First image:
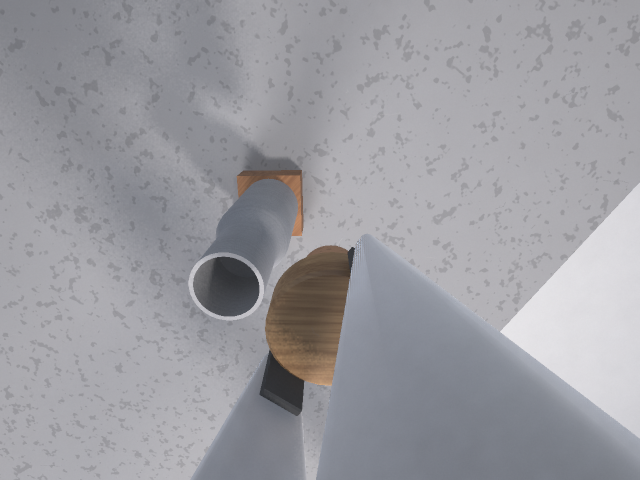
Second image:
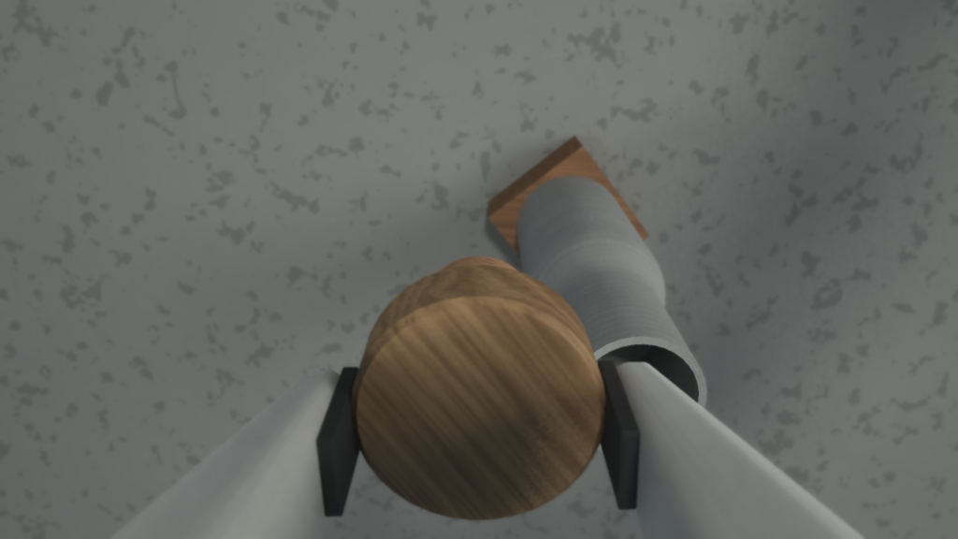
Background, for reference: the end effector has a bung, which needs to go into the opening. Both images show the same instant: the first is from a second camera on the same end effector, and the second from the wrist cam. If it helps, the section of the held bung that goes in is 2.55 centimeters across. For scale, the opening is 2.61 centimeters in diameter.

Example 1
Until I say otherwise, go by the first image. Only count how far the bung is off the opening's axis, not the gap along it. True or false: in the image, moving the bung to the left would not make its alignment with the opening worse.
True
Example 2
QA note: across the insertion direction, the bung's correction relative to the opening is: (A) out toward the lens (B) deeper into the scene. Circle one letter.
B
